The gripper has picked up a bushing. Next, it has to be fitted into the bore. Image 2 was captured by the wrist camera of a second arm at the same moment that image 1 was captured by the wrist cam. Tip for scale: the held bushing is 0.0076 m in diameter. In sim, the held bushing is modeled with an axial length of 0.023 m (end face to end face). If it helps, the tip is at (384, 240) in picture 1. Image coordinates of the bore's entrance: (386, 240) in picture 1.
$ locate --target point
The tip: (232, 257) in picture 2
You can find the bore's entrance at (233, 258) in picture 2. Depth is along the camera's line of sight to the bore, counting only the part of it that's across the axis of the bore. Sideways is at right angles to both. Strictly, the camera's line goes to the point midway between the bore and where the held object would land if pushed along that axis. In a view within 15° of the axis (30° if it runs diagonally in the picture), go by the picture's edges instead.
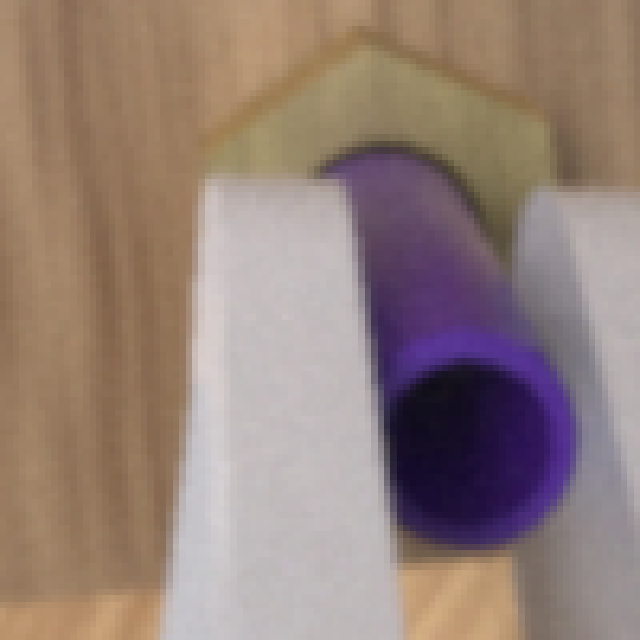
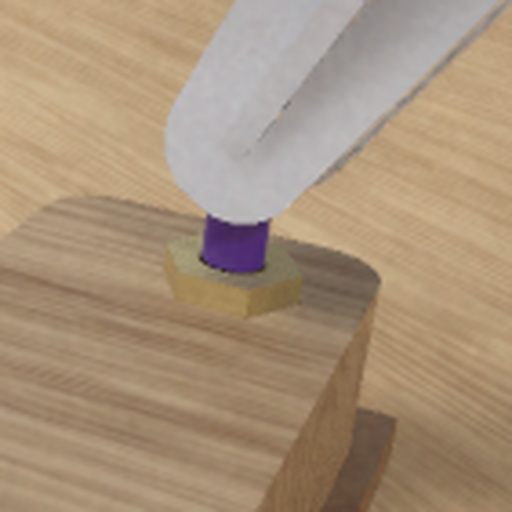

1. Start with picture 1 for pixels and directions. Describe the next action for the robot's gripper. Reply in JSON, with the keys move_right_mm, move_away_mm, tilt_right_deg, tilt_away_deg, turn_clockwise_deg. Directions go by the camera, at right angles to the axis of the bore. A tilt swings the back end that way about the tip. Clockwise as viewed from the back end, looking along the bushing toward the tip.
{"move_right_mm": 0.1, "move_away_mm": 0.1, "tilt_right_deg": 0, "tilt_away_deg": 0, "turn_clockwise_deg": 0}
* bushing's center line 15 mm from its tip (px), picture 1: (434, 361)
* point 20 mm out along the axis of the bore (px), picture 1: (458, 408)
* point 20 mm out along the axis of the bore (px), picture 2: (255, 100)
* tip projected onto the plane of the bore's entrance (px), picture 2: (232, 259)
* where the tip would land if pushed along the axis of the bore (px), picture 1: (383, 239)
